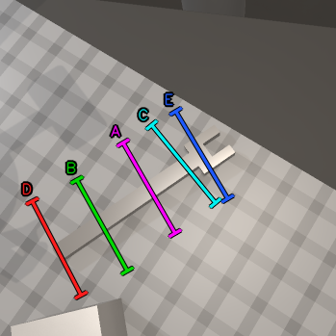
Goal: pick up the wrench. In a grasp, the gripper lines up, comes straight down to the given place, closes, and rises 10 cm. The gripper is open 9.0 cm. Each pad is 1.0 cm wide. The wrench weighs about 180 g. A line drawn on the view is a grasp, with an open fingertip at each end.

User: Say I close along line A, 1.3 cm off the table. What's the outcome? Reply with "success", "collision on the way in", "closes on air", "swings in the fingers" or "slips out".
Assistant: closes on air
